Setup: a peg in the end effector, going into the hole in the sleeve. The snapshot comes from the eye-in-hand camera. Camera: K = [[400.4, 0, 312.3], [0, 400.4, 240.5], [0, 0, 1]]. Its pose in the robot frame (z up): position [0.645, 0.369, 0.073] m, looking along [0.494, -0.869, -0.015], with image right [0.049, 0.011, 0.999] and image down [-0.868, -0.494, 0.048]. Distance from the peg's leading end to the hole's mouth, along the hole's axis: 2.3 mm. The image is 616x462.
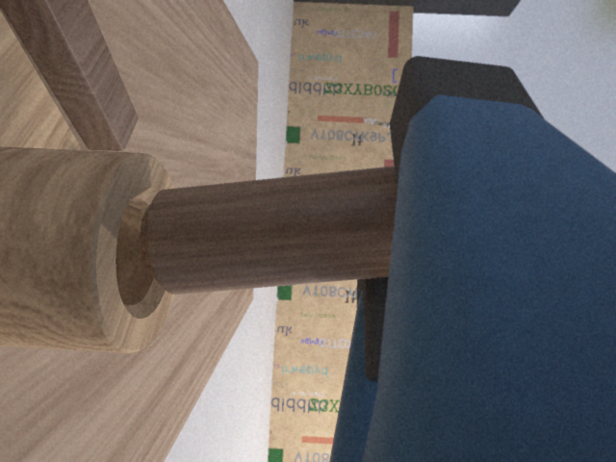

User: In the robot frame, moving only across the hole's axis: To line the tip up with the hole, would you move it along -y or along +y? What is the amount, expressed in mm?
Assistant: 2.4 mm -y
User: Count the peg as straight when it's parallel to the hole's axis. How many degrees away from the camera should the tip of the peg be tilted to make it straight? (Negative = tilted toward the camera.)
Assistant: -3°
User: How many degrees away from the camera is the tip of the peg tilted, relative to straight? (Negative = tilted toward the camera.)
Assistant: 3°
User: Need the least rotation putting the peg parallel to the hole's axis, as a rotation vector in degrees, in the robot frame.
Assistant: [6, -6, 0]
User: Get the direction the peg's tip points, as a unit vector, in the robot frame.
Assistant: [-0.10, -0.11, -0.99]
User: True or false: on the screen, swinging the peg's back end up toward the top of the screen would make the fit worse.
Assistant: True
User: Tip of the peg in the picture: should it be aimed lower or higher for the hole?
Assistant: higher
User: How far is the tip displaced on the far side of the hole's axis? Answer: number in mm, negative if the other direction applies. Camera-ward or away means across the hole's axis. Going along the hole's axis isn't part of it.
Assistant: -2.0
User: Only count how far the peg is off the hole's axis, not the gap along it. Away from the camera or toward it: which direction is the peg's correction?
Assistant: Away from the camera.
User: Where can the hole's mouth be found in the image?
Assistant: [148, 252]
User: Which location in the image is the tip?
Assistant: [159, 243]
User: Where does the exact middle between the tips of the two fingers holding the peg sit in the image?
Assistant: [419, 183]
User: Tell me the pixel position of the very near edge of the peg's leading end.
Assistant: [140, 241]
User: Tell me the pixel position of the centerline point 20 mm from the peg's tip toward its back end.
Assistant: [298, 230]
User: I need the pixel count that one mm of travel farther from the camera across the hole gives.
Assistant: 2.9
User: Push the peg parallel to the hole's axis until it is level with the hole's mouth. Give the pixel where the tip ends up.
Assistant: [143, 242]
